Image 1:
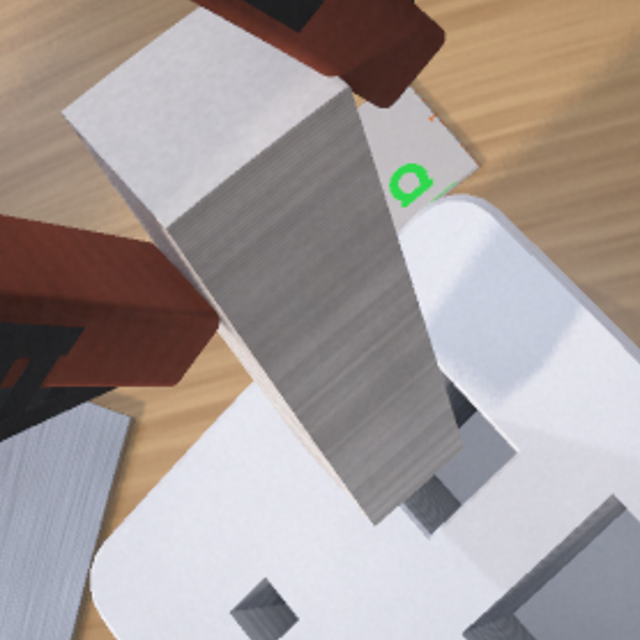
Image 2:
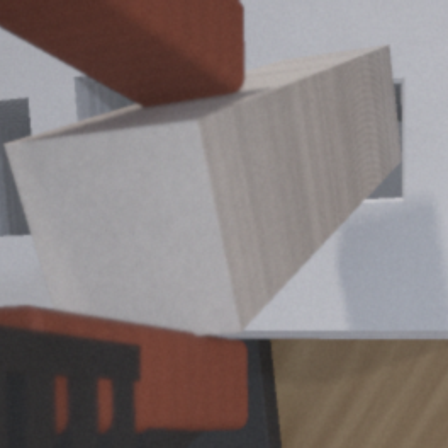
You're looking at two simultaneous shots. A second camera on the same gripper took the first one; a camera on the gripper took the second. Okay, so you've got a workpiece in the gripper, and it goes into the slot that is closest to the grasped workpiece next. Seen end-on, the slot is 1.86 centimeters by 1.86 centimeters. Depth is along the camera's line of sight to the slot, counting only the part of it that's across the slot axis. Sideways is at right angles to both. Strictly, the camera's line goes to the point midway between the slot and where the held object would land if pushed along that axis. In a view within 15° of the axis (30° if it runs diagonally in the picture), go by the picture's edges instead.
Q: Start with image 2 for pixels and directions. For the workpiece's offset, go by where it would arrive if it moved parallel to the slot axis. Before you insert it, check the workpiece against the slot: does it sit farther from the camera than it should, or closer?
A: Closer

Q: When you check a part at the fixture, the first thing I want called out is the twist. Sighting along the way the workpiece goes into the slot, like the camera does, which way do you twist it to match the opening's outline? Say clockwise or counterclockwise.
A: clockwise

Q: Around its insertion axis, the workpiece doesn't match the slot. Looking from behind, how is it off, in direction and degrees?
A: Counter-clockwise by 2°

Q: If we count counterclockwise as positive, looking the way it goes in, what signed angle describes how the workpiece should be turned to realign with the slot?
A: -2°

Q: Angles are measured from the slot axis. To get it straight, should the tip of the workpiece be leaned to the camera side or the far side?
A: Lean it 12° to the camera side.

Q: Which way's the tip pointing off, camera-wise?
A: Away from the camera.

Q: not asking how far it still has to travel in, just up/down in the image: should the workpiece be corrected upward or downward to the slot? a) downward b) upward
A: a

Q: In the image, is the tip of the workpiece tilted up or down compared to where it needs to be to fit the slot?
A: up

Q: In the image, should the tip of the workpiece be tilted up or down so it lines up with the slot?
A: down

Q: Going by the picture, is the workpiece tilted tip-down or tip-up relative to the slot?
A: tip-up
